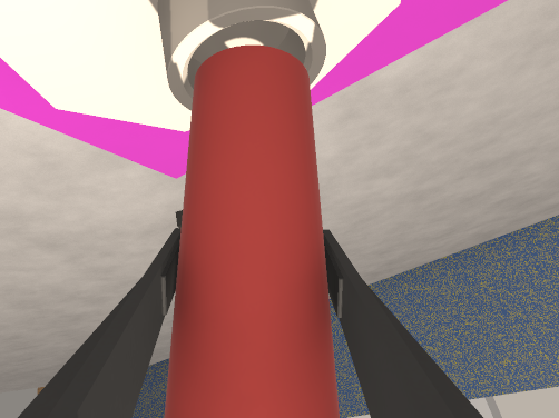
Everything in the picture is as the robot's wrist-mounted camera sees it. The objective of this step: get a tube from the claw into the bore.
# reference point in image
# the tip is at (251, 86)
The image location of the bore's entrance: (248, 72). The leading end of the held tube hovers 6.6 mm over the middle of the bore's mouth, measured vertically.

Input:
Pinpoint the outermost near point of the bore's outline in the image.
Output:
(236, 28)
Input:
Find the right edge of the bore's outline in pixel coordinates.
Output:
(307, 55)
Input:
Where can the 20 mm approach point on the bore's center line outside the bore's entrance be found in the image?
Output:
(260, 117)
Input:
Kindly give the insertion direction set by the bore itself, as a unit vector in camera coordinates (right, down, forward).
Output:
[-0.19, -0.84, 0.50]
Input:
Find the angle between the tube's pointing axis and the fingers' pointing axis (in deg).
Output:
50 degrees
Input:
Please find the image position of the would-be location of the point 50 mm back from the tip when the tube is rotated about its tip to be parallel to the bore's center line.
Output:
(287, 219)
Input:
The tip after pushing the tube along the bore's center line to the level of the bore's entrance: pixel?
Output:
(247, 72)
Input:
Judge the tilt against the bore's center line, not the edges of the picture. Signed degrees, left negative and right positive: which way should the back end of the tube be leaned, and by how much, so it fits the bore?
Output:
+12°
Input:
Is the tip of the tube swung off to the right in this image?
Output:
Yes.
